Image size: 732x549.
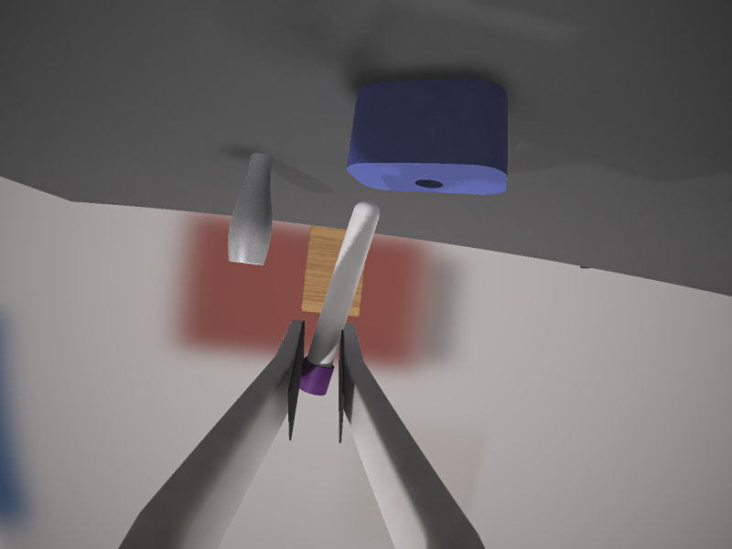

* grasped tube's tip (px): (370, 201)
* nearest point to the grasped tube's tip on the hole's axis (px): (426, 218)
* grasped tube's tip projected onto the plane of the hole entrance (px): (374, 162)
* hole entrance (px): (429, 184)
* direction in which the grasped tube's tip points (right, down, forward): [0.30, -0.95, 0.01]
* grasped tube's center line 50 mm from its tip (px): (326, 339)
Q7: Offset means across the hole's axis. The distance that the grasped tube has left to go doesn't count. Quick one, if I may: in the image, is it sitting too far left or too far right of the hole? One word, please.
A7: left
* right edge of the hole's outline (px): (443, 185)
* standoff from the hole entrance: 14.2 mm
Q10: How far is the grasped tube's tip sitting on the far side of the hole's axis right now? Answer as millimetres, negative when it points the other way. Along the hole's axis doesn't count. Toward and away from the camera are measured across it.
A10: -19.8
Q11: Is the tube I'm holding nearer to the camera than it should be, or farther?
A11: It's nearer than it should be.
